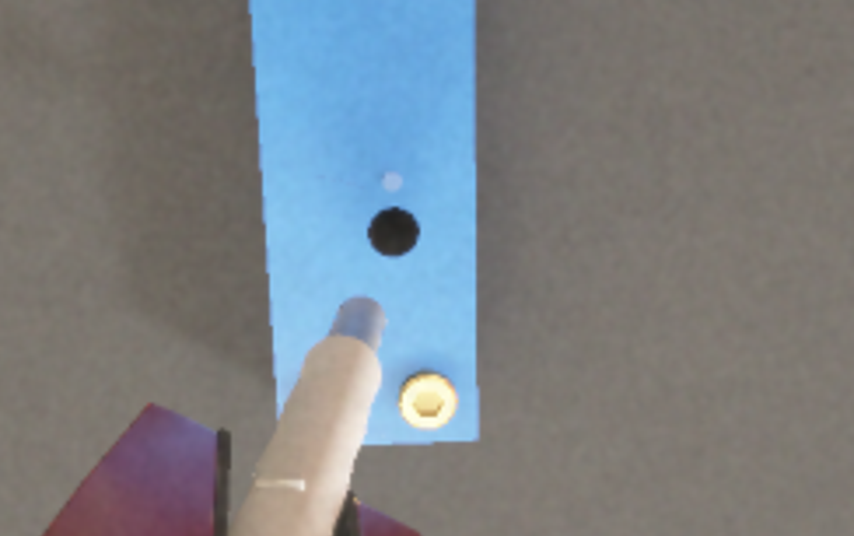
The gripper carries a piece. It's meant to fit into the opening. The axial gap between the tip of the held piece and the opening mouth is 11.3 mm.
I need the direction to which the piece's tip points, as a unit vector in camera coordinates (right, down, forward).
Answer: [0.19, -0.41, 0.89]
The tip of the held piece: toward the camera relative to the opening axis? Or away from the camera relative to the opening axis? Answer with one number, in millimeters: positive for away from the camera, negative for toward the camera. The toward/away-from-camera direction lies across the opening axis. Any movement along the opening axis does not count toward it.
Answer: 5.3
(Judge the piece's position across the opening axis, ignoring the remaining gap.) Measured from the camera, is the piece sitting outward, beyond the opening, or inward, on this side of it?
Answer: Outward
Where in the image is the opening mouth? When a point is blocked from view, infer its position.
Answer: [393, 232]
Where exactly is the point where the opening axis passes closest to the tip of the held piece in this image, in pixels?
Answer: [397, 264]
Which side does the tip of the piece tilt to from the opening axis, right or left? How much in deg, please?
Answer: Right, 8°
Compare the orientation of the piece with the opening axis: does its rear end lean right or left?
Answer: Left
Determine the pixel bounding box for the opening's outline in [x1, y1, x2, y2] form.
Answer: [367, 207, 419, 257]
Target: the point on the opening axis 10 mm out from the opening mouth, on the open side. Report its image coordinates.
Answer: [397, 260]
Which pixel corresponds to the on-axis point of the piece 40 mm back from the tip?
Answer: [299, 487]
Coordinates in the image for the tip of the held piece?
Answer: [361, 319]
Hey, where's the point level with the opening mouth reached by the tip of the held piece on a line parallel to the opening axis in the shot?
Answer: [359, 284]
